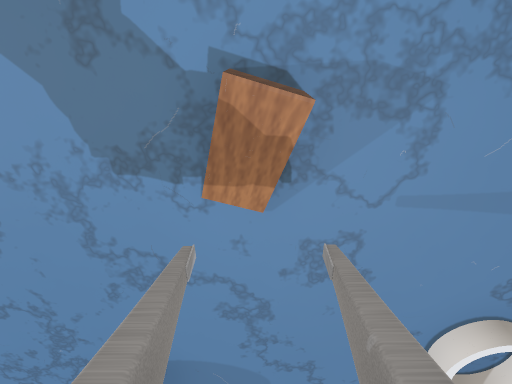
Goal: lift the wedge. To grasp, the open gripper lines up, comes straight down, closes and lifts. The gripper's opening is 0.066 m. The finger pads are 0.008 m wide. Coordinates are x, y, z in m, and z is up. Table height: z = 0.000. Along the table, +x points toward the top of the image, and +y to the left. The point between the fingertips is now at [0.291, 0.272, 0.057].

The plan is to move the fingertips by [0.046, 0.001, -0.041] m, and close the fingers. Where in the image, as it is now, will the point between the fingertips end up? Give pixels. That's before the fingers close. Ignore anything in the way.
[256, 140]

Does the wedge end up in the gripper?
Yes.

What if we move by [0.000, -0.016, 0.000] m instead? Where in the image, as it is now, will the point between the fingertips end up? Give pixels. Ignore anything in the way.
[290, 250]

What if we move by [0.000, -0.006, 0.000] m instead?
[270, 250]

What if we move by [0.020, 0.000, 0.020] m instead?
[259, 242]

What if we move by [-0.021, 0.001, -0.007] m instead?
[257, 271]
